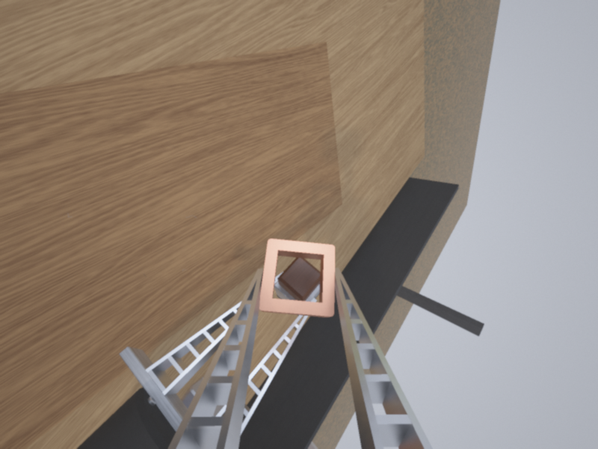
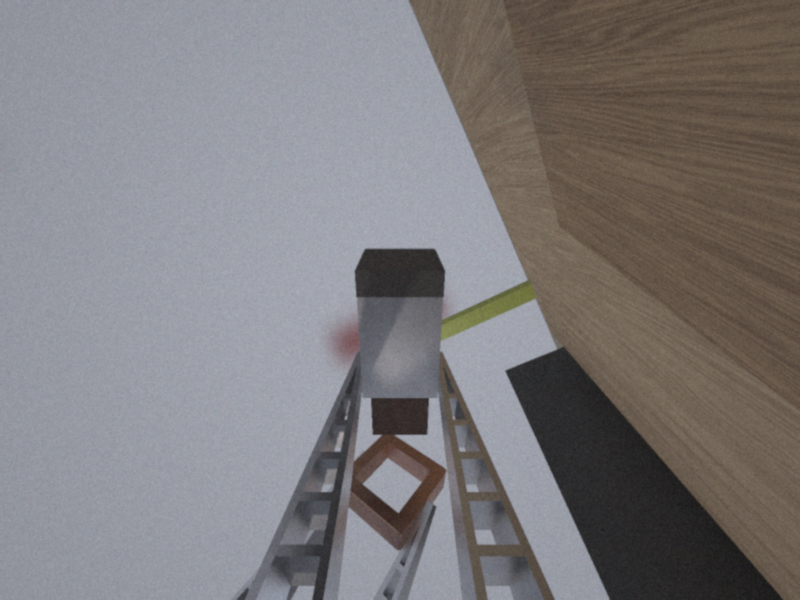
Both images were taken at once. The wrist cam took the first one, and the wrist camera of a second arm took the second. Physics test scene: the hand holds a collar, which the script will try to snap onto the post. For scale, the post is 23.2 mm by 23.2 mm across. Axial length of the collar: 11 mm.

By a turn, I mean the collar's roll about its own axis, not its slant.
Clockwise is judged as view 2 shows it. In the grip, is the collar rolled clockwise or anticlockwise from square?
anticlockwise
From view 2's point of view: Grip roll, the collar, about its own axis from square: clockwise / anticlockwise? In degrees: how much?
5° anticlockwise
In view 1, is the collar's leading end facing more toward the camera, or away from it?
away
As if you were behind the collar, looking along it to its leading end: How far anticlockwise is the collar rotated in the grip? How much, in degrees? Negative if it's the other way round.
-5
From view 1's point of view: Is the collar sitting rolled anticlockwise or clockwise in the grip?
clockwise
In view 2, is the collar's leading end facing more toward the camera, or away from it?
toward
